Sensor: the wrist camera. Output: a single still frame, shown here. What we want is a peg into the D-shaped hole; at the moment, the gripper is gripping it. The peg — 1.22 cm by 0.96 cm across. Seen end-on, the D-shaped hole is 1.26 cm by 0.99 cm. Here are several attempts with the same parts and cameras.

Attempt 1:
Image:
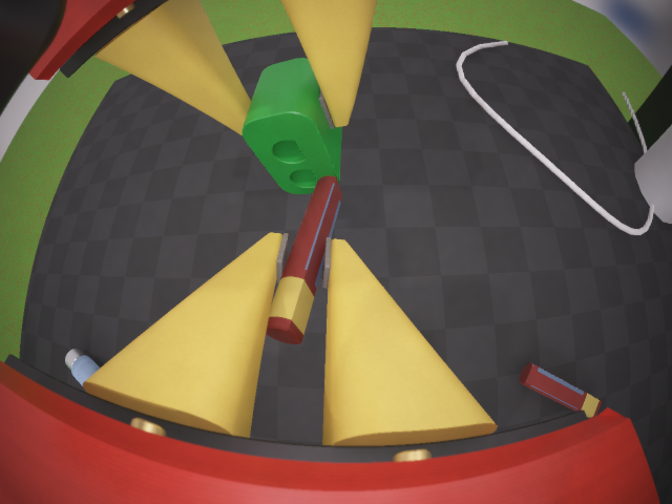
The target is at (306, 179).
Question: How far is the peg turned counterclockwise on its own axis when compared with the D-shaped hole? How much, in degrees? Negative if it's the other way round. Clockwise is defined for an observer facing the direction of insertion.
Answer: +2
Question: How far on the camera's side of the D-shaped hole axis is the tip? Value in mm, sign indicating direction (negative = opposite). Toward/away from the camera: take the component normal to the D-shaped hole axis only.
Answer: -1.5
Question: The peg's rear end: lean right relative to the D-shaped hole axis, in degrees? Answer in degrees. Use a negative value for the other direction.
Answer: -11
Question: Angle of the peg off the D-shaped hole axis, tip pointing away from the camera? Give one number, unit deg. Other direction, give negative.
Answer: +15
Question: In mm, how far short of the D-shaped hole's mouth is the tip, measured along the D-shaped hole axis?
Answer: 1.9 mm

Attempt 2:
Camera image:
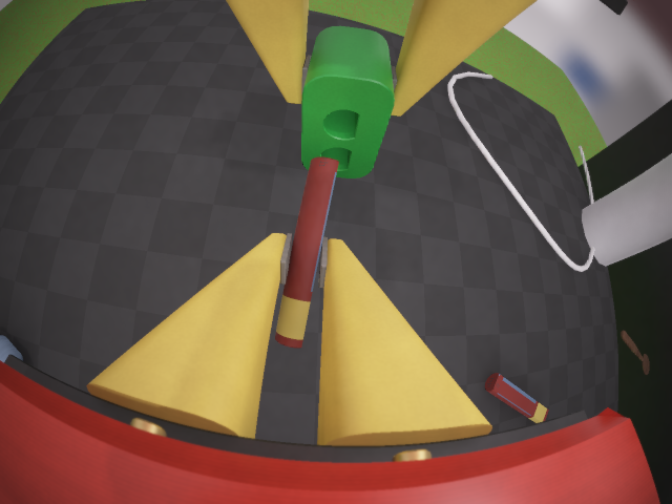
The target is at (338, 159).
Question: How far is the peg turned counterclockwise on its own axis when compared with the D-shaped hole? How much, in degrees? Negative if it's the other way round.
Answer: -1
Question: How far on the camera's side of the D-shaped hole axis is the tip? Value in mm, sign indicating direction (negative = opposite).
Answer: +0.4
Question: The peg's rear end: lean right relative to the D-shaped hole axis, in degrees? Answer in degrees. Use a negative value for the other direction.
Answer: -7
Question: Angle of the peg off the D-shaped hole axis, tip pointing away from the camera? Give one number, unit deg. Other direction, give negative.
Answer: -20
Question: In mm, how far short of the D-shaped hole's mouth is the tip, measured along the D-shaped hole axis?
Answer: 2.2 mm

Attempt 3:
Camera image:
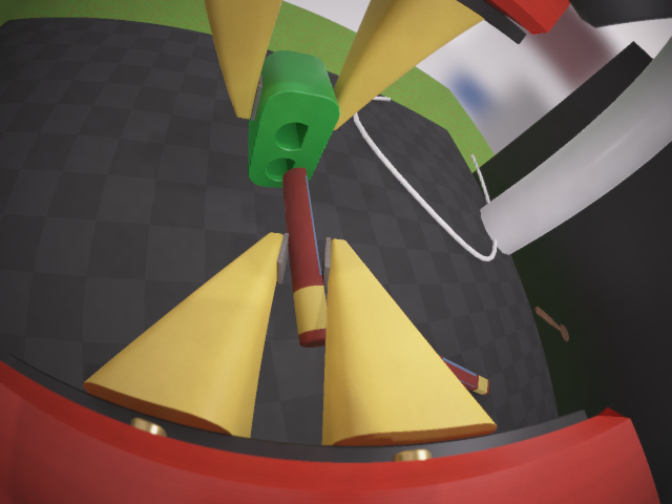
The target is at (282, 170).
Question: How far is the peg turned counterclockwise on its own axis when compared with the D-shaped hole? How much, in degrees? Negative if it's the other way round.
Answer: +21
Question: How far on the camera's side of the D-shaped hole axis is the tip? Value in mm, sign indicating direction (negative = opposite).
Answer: -2.1
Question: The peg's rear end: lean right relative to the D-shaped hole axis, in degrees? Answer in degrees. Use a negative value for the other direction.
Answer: -1
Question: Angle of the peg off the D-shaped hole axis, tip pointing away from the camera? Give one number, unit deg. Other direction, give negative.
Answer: 0
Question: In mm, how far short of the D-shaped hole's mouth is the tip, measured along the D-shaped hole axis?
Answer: 3.1 mm

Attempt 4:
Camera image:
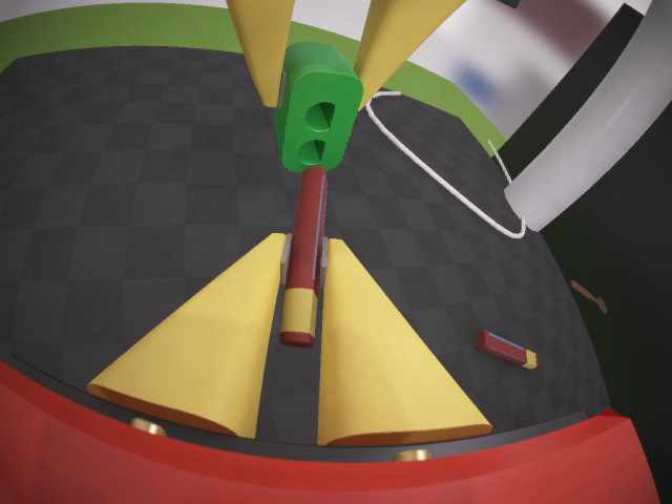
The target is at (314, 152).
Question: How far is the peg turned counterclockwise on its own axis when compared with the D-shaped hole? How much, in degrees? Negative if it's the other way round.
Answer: +18
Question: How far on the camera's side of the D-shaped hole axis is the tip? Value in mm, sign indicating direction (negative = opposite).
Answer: -3.0
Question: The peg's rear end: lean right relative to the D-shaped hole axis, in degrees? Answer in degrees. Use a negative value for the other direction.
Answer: -17
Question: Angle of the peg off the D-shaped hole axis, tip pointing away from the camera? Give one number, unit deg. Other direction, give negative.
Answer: -2
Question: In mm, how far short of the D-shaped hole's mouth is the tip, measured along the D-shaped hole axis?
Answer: 10.1 mm

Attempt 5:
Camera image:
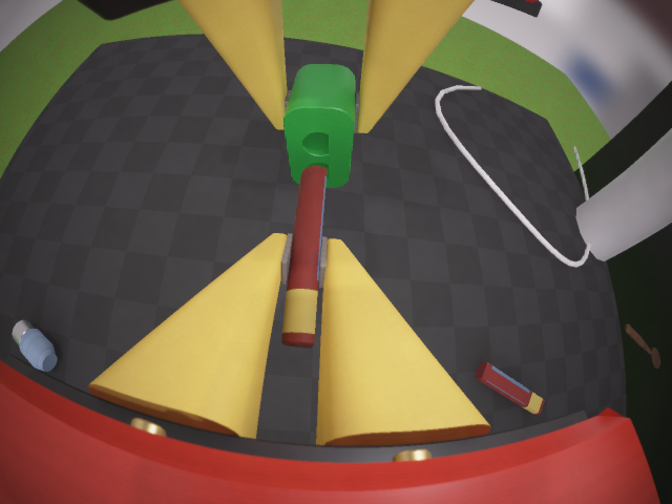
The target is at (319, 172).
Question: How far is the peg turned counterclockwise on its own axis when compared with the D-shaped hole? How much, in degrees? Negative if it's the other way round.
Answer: -5
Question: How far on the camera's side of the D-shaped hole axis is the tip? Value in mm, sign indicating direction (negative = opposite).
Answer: +10.6
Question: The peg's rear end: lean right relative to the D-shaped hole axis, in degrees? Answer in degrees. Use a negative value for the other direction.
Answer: 0
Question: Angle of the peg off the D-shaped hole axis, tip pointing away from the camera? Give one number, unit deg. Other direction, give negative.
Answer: 0
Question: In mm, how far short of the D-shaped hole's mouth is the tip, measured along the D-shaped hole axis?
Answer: 10.3 mm

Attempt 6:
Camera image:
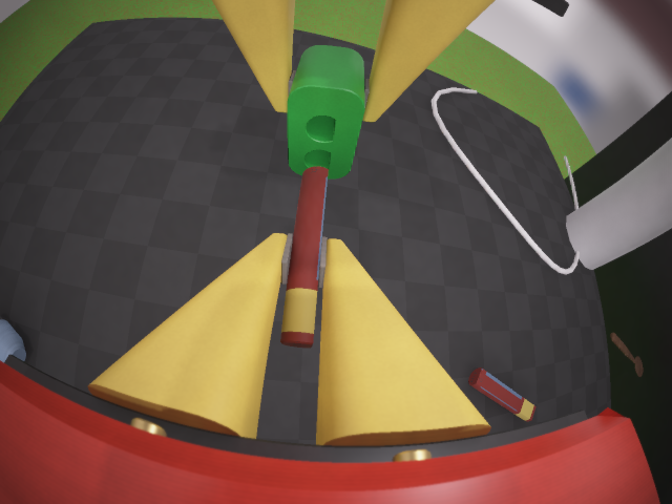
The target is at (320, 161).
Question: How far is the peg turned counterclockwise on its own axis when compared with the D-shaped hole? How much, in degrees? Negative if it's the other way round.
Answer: 0
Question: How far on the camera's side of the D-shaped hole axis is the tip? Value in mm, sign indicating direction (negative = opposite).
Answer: 0.0
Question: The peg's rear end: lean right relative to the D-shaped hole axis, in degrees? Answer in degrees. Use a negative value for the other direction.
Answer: 0
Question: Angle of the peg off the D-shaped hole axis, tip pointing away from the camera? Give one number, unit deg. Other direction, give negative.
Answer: 0
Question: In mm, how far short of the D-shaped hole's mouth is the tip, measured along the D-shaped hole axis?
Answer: 7.8 mm

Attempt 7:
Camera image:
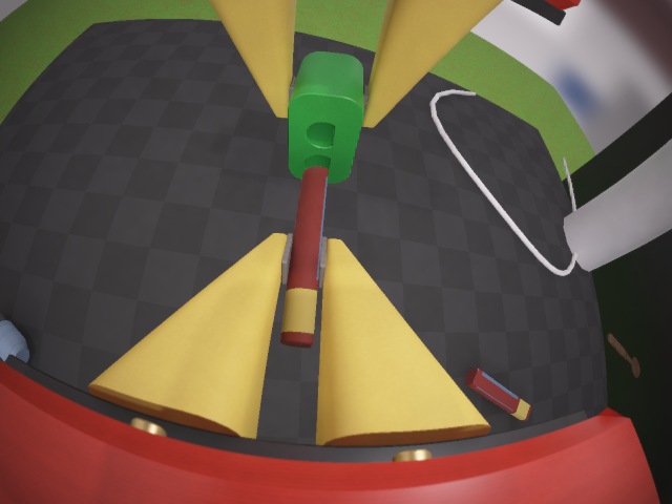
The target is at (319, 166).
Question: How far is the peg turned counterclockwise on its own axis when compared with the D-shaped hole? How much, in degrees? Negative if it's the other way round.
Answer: 0
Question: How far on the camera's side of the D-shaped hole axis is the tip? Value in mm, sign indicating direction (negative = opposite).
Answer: +3.1
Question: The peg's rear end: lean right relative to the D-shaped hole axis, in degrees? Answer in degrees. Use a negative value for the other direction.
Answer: 0
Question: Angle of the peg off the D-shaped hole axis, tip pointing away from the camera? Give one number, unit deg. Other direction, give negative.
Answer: 0
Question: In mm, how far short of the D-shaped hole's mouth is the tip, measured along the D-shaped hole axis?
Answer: 7.9 mm

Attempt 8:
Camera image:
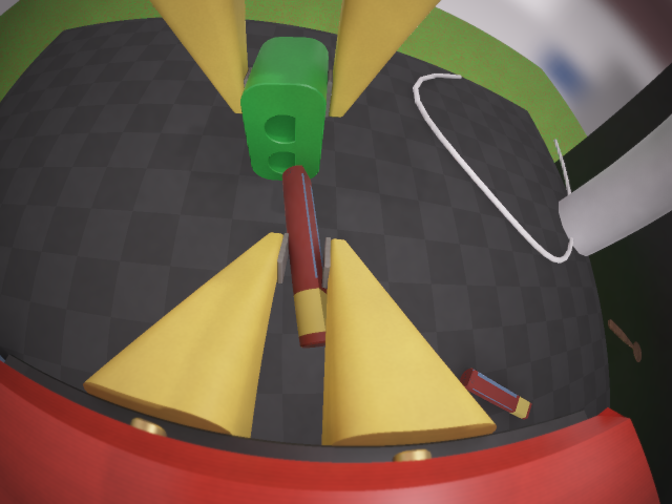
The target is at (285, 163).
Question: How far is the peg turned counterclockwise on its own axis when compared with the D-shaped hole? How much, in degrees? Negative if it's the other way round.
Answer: +20
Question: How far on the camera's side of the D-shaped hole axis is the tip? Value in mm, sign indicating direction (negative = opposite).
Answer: -5.0
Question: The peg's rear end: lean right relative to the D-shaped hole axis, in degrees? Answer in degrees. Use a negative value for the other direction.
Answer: +9
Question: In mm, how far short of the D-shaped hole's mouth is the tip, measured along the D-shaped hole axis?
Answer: 0.8 mm
